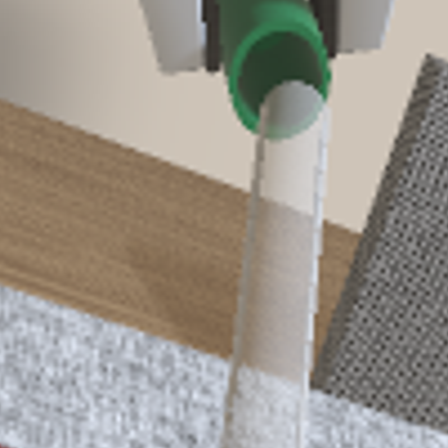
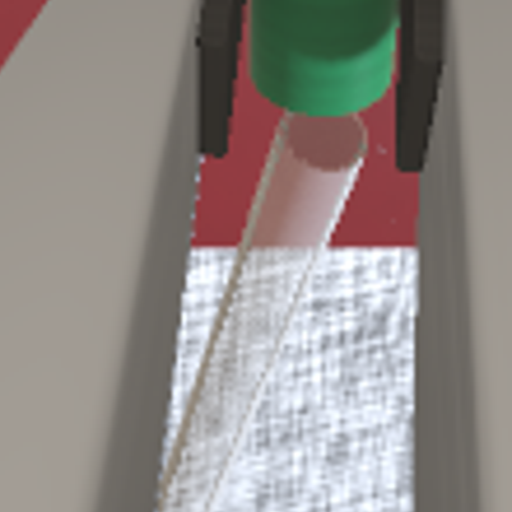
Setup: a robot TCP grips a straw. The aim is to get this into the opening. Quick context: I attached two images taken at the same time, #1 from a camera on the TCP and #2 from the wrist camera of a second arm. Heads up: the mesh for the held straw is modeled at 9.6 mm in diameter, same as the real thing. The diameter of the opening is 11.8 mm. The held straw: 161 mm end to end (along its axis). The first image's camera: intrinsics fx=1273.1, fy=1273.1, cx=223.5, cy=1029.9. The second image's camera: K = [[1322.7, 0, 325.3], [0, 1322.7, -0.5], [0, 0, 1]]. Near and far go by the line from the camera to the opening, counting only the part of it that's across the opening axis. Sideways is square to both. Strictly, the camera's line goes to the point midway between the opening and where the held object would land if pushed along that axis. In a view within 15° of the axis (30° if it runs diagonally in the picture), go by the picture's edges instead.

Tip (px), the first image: (294, 119)
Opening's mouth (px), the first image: (279, 81)
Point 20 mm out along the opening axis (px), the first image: (297, 141)
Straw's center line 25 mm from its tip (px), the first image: (282, 239)
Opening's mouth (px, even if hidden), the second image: (320, 68)
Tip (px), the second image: (324, 133)
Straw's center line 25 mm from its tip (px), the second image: (278, 256)
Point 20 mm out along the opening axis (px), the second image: (312, 207)
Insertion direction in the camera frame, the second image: [0.05, -0.79, -0.61]
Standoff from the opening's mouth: 10 mm
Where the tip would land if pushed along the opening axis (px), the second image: (328, 61)
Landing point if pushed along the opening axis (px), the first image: (285, 90)

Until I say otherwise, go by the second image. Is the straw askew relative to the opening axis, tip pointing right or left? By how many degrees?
10.5° right

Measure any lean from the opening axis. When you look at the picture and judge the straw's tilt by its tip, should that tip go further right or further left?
The tip should go further left.

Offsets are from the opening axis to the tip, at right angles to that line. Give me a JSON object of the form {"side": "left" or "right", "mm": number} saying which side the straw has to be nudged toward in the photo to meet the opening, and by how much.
{"side": "left", "mm": 1}

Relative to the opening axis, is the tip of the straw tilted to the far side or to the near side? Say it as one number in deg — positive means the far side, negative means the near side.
-9.8

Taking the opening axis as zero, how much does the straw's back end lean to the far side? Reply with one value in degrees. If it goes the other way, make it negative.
9.8
